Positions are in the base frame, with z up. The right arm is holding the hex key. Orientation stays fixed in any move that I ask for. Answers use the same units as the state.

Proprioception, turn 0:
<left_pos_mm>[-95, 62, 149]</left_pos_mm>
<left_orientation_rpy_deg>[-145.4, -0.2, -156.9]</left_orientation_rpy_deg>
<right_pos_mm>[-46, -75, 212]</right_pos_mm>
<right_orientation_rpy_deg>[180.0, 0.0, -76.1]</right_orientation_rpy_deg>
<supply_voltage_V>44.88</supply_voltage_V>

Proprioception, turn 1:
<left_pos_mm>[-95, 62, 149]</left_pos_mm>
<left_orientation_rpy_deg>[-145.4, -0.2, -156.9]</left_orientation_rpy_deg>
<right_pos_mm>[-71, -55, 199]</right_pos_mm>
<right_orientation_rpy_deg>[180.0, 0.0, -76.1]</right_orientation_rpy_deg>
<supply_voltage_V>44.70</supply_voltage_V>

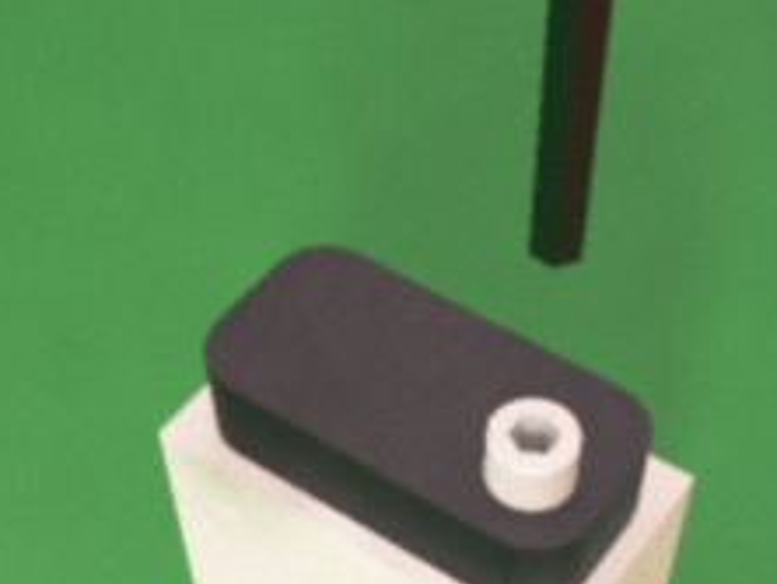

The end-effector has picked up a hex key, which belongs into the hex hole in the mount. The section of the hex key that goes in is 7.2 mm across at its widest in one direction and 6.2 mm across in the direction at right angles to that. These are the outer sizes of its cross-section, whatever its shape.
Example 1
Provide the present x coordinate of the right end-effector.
-71 mm
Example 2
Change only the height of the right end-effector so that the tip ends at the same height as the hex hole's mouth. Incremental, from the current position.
[0, 0, -34]
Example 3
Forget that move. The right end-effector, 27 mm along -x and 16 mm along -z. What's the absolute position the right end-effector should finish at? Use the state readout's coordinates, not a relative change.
[-98, -55, 183]
